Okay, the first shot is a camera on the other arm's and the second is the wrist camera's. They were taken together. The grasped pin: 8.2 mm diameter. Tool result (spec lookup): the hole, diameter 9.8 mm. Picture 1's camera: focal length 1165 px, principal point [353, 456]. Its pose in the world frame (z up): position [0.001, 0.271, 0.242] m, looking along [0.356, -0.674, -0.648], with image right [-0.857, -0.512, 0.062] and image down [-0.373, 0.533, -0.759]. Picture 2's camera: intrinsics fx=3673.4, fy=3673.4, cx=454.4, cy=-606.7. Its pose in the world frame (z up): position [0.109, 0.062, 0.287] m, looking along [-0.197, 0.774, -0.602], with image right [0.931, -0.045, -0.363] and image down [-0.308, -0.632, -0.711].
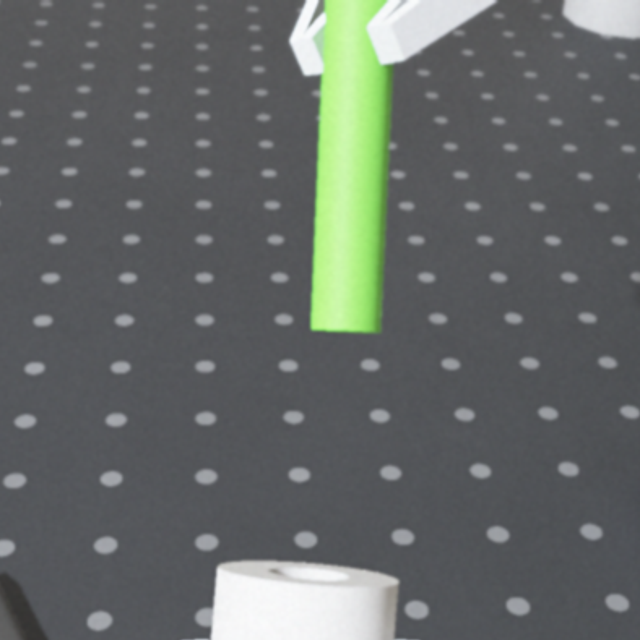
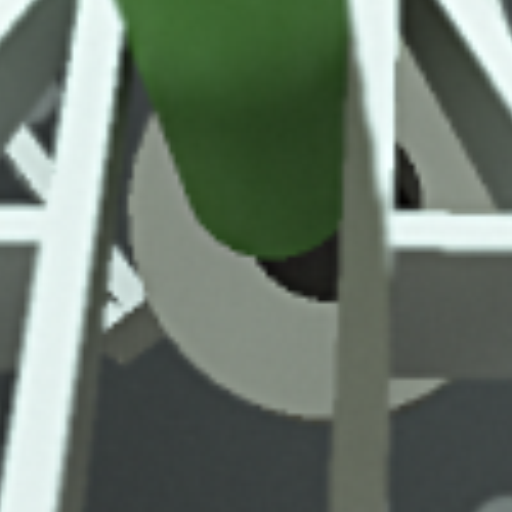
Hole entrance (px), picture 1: [308, 573]
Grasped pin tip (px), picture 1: [346, 331]
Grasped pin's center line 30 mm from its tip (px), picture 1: [357, 74]
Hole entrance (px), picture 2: [332, 207]
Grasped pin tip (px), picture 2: [271, 167]
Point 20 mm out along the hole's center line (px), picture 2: [325, 179]
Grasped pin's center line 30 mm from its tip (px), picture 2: [246, 47]
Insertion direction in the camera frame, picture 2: [-0.02, 0.28, 0.96]
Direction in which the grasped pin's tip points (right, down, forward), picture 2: [-0.01, 0.35, 0.94]
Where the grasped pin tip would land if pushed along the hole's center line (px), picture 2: [288, 211]
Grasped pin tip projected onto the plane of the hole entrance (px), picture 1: [324, 576]
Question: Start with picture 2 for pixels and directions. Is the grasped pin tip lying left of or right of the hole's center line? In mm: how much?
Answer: Left, 2 mm
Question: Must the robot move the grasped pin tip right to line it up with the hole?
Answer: Yes
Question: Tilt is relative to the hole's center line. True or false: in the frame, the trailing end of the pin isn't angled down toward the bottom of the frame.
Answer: True
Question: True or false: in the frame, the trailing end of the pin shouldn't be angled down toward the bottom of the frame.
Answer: False
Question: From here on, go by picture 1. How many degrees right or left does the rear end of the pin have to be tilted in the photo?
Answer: 2° right.
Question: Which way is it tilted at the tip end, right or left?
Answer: right
